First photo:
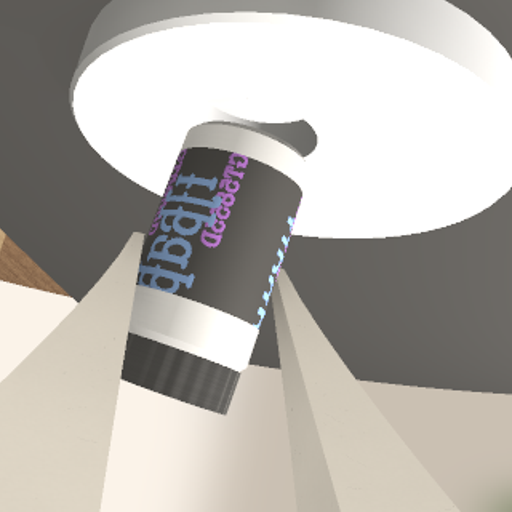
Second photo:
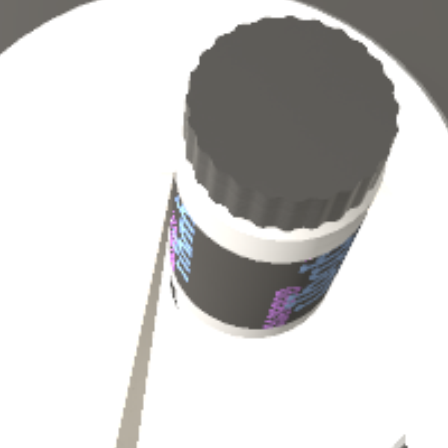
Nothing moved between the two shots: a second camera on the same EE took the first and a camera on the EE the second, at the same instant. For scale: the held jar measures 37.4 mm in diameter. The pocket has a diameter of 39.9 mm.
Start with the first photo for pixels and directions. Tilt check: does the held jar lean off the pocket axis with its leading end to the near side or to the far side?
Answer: Near side
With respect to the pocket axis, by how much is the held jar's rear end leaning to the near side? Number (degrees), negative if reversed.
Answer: -5
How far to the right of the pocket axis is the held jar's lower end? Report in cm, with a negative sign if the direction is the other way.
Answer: +0.08
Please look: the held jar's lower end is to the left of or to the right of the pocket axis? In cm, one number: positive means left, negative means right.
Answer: -0.08
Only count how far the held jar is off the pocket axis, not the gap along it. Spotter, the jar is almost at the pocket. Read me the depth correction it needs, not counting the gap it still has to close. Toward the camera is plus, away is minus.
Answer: +1.3 mm
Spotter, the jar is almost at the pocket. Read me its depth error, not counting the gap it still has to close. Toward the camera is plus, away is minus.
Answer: -1.3 mm
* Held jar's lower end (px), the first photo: [249, 149]
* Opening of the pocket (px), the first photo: [250, 133]
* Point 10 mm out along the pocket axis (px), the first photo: [244, 163]
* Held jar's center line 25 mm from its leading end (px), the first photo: [222, 228]
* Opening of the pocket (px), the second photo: [255, 273]
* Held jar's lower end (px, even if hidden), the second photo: [250, 263]
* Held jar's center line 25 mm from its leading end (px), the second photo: [262, 221]
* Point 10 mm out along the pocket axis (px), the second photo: [254, 262]
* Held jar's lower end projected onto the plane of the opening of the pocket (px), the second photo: [250, 268]
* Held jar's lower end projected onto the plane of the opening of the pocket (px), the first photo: [252, 135]
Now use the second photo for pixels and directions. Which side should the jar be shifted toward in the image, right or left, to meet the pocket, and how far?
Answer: Right, 1.0 mm
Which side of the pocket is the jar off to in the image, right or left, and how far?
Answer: Left, 1.0 mm
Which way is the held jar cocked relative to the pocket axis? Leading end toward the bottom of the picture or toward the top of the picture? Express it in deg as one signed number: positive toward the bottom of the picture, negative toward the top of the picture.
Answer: +6
